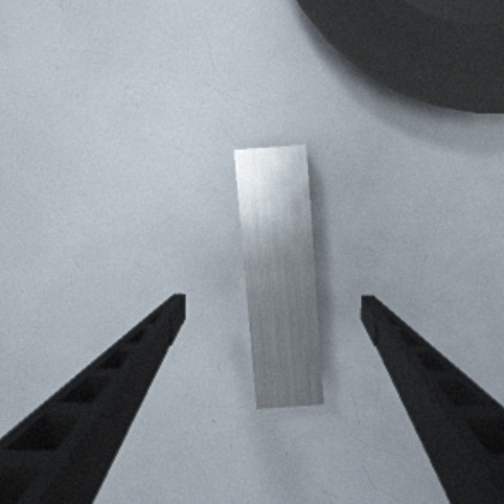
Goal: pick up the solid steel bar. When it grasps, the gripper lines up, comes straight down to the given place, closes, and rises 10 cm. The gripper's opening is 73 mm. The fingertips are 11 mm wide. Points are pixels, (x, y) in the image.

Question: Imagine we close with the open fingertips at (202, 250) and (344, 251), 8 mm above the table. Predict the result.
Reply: It's held firmly, and lifts cleanly.
